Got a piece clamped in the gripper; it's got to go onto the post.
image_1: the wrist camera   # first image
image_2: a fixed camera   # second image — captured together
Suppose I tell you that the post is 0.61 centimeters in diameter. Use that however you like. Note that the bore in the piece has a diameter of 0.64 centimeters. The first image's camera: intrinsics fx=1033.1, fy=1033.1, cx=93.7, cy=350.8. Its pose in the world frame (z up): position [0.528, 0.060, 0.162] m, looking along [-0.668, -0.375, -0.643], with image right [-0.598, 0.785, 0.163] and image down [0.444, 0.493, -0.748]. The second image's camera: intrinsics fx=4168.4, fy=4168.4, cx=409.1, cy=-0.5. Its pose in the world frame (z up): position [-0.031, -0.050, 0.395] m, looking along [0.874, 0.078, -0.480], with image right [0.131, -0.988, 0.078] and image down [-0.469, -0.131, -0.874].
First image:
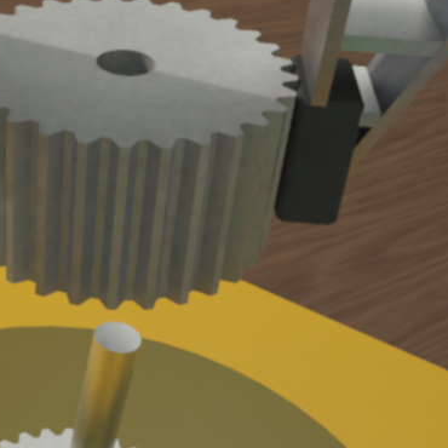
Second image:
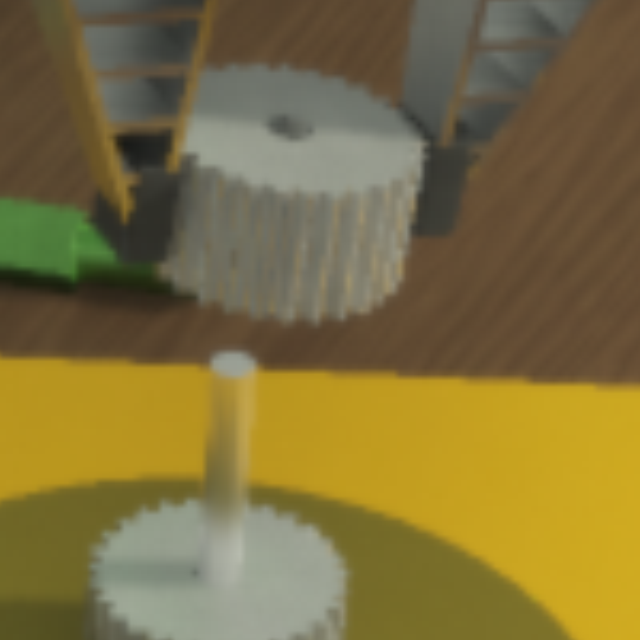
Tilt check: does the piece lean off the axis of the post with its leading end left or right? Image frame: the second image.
Left
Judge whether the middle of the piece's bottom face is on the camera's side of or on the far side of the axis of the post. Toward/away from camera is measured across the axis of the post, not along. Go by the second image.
Far side
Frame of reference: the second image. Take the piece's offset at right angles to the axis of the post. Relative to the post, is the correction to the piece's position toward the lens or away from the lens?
Toward the lens
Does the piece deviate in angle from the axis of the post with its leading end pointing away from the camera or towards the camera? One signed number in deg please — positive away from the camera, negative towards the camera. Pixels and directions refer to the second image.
-3
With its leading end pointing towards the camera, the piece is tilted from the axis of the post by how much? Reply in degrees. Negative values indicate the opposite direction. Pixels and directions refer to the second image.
3
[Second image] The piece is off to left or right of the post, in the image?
Right
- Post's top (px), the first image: (117, 337)
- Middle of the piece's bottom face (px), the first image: (113, 214)
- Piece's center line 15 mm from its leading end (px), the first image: (123, 97)
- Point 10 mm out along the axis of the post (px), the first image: (132, 274)
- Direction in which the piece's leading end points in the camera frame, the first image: [-0.06, 0.76, 0.65]
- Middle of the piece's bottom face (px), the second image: (267, 251)
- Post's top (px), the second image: (233, 364)
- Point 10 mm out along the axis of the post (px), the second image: (237, 302)
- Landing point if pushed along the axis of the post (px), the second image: (259, 361)
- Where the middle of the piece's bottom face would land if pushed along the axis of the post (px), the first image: (89, 329)
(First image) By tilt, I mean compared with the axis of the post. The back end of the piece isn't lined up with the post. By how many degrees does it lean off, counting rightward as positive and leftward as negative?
-6°
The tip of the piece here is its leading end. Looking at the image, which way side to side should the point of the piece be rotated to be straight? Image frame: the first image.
Left
